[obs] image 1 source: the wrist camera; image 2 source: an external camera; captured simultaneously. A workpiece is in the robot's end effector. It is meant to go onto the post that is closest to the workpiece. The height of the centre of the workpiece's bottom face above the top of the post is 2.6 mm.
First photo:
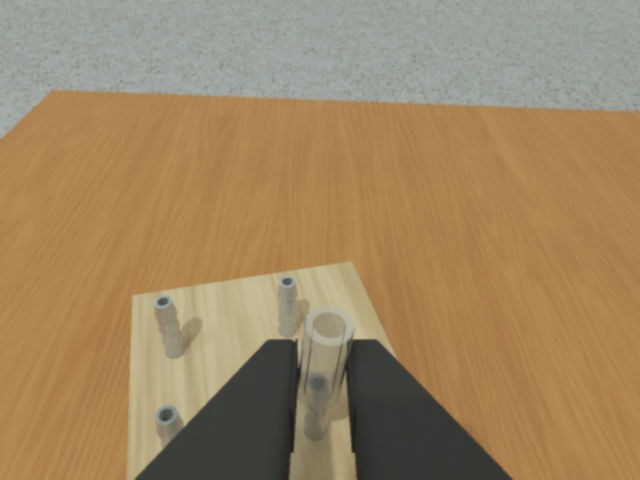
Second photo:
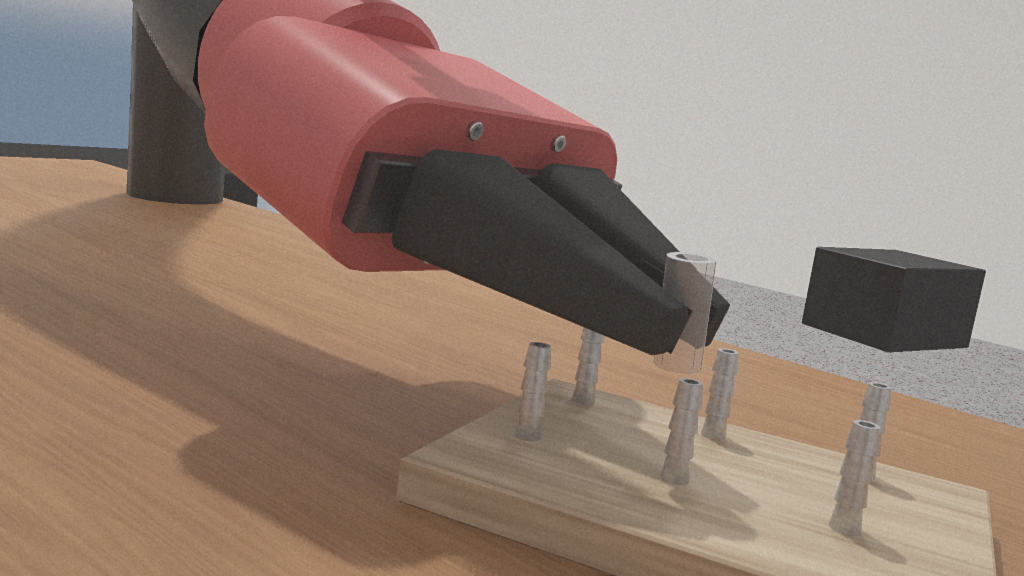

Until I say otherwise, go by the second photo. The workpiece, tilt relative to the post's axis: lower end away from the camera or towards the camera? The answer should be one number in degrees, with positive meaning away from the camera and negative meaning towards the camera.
3.2
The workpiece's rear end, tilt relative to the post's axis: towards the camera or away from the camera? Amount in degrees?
Towards, 3.2°
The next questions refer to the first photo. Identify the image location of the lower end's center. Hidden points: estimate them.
(318,391)
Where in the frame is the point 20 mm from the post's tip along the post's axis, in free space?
(320,333)
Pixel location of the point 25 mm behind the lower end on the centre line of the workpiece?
(329,326)
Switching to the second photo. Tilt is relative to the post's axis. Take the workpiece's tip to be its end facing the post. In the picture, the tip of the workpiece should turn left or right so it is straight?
left
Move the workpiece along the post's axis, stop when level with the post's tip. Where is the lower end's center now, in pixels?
(675,376)
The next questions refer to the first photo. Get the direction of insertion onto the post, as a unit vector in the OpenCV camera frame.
[-0.04, 0.77, 0.64]
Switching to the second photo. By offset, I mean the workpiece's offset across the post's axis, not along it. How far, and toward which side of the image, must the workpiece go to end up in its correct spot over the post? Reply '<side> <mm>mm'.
right 4mm
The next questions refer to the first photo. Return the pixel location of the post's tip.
(317,382)
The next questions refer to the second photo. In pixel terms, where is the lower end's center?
(677,365)
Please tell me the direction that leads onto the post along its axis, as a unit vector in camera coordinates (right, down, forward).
[-0.12, 0.97, 0.19]
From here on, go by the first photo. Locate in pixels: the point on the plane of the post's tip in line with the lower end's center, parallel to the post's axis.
(317,397)
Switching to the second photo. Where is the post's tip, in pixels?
(691,381)
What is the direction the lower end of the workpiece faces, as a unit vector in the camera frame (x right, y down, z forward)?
[-0.08, 0.97, 0.24]
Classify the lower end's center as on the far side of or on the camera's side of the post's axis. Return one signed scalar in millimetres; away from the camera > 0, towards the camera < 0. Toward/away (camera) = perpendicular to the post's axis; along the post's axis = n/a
2
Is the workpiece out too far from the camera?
Yes
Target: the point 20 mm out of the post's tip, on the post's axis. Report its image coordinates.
(705,296)
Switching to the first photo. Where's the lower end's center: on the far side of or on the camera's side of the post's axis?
Camera's side
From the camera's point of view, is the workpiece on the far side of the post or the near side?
The near side
